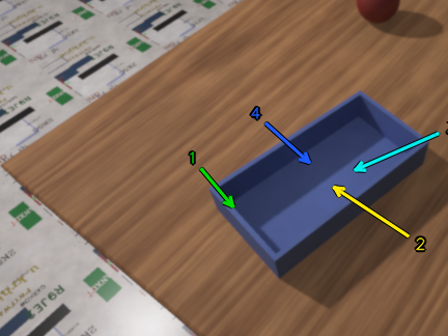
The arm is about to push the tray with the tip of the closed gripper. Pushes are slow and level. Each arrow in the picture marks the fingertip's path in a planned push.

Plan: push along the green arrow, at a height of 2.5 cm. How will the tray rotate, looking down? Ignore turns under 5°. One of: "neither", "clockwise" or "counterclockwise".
counterclockwise
